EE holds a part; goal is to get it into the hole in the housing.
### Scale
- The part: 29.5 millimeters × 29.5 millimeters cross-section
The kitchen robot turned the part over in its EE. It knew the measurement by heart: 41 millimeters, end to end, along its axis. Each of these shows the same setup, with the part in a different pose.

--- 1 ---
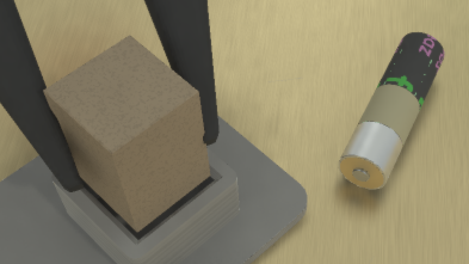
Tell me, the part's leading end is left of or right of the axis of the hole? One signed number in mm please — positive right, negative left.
0
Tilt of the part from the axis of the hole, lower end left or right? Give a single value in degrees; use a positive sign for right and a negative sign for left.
0
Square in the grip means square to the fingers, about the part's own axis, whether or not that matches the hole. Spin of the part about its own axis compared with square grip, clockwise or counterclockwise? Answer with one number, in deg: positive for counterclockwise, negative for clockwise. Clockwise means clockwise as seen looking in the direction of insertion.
21
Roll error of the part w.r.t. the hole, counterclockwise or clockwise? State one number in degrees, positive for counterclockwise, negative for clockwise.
0
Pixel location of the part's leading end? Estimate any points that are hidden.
(144, 175)

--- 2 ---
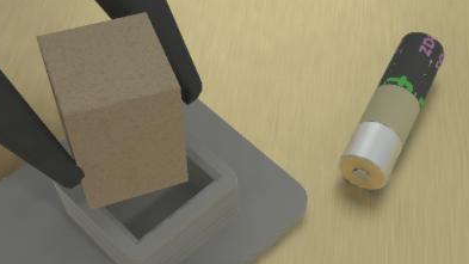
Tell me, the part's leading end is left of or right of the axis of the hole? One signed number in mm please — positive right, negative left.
-4
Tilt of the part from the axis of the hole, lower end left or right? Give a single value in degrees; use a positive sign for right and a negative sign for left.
-3
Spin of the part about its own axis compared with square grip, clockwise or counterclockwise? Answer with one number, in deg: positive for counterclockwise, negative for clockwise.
-22
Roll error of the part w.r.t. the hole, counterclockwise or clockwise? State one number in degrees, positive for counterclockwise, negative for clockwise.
-22
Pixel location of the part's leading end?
(126, 158)

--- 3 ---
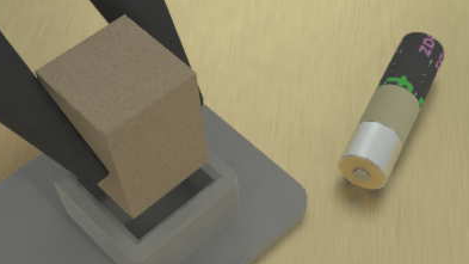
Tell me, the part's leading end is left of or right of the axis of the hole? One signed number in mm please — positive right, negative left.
0
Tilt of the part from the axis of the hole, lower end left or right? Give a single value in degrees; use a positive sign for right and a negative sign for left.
0
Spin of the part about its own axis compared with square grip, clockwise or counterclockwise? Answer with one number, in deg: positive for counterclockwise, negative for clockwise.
0
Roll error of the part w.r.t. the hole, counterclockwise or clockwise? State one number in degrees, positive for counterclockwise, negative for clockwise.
0
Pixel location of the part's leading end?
(140, 161)
